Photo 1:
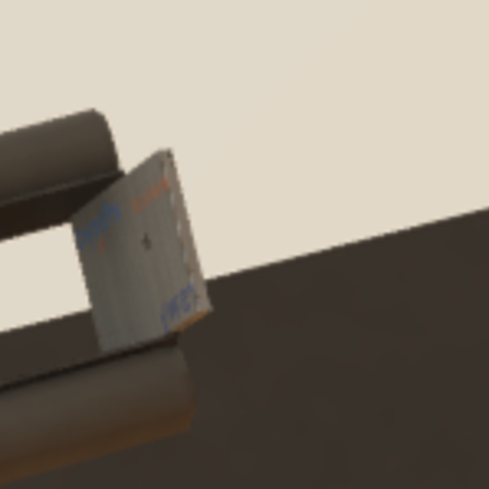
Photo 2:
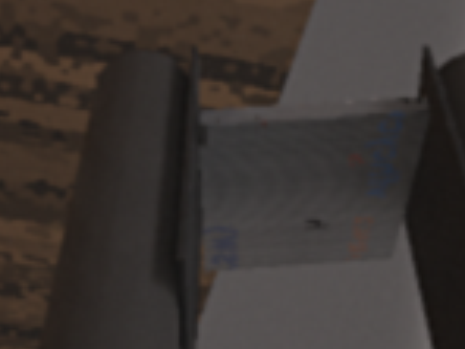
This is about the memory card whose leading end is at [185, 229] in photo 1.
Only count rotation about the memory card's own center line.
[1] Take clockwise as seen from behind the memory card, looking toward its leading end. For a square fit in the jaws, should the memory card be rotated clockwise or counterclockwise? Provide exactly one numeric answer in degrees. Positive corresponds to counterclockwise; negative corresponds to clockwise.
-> -5
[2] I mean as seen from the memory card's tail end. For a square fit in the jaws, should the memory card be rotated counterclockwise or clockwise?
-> Clockwise
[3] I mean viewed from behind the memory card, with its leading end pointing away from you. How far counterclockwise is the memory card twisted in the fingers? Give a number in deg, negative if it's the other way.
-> 5
